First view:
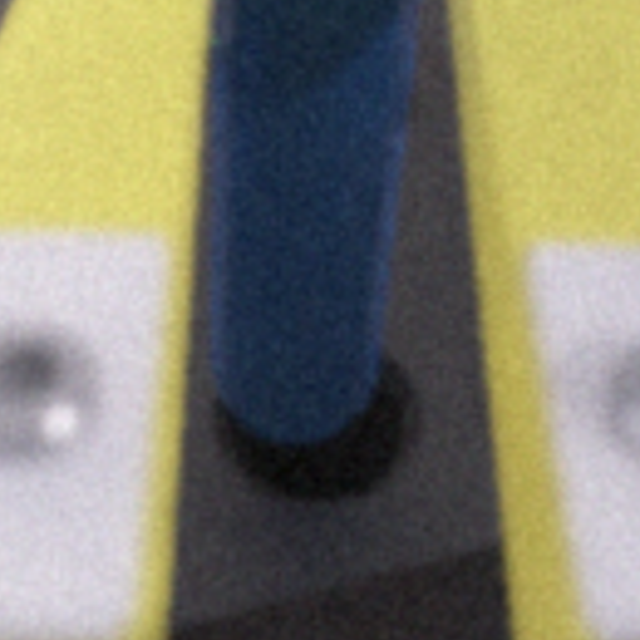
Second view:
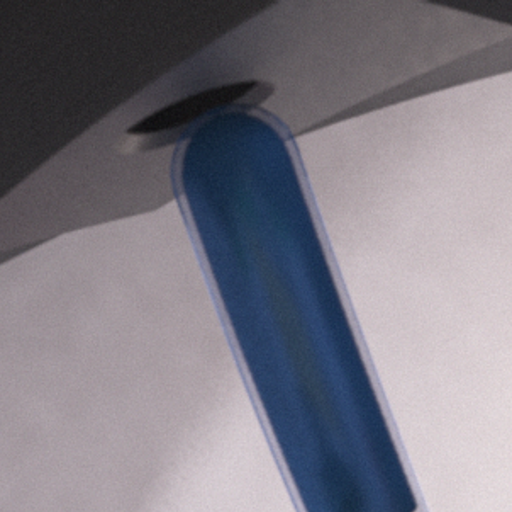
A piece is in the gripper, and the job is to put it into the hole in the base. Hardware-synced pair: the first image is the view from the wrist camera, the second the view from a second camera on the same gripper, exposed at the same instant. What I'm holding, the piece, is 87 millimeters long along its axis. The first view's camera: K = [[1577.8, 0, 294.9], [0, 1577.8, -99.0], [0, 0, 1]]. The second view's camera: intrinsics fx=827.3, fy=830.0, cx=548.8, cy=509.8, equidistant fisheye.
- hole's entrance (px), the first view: [317, 412]
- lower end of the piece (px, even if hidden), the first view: [291, 402]
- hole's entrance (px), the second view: [195, 117]
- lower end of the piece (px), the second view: [216, 110]
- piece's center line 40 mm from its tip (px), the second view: [341, 455]
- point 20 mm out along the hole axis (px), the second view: [255, 289]
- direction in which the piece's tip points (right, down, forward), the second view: [-0.30, -0.89, -0.33]
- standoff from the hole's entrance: 0.2 mm
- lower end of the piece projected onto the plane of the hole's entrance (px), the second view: [215, 109]
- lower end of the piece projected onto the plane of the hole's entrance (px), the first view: [291, 404]

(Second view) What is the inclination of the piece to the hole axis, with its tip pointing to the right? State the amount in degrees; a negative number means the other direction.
0
